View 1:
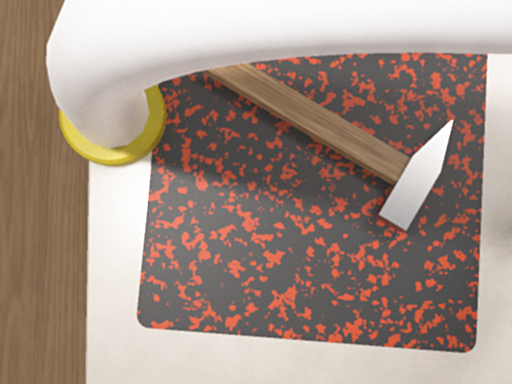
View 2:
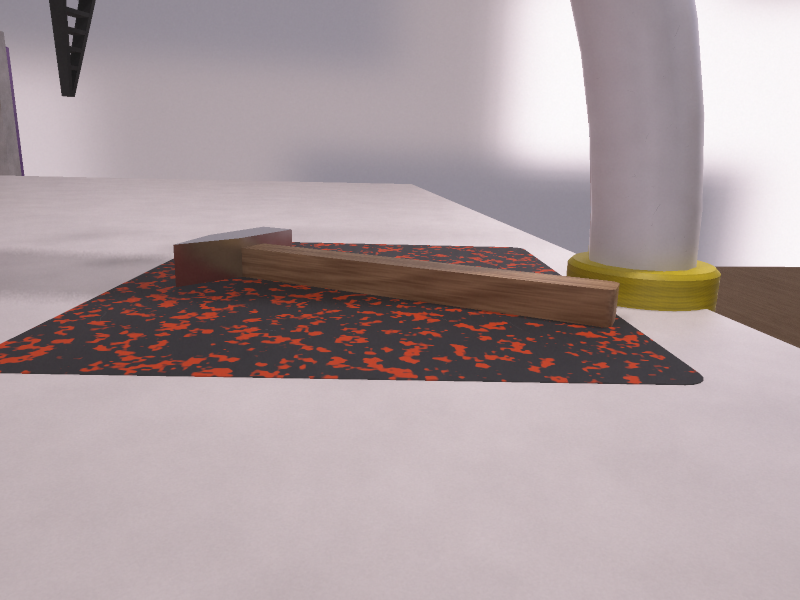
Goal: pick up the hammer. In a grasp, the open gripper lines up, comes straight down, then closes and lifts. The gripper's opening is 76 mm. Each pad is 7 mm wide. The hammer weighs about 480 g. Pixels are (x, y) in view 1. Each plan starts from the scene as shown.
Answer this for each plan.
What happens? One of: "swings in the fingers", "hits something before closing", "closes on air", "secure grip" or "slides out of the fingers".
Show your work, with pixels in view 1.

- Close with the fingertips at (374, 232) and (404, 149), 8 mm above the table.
Way in: clear.
The fingers overlap it by 18 mm from their tips.
Width at the pads: 57 mm
Once gripped, the pads press on it about 10° from head-on.
Weight: about 480 g
Center of mass: (396, 171), 19 mm horizontally from the middle of where it's gripped
The pads can hold that.
Answer: secure grip

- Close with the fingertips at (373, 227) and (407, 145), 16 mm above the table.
Way in: clear.
The fingers overlap it by 10 mm from their tips.
Width at the pads: 56 mm
Once gripped, the pads press on it about 10° from head-on.
Weight: about 480 g
Center of mass: (396, 171), 20 mm horizontally from the middle of where it's gripped
The pads can hold that.
Answer: secure grip

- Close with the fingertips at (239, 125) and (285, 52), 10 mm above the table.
Way in: clear.
The fingers overlap it by 9 mm from their tips.
Width at the pads: 22 mm
Once gripped, the pads press on it head-on.
Weight: about 480 g
Center of mass: (396, 171), 136 mm horizontally from the middle of where it's gripped
That's more twist than the pads can resist.
Answer: swings in the fingers

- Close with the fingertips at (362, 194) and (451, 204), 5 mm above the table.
Way in: clear.
The fingers overlap it by 20 mm from their tips.
Width at the pads: 32 mm
Once gripped, the pads press on it about 20° from head-on.
Weight: about 480 g
Center of mass: (396, 171), 23 mm horizontally from the middle of where it's gripped
That's more twist than the pads can resist.
Answer: swings in the fingers

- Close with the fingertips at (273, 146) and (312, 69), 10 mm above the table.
Way in: clear.
The fingers overlap it by 10 mm from their tips.
Width at the pads: 23 mm
Once gripped, the pads press on it about 5° from head-on.
Weight: about 480 g
Center of mass: (396, 171), 104 mm horizontally from the middle of where it's gripped
That's more twist than the pads can resist.
Answer: swings in the fingers
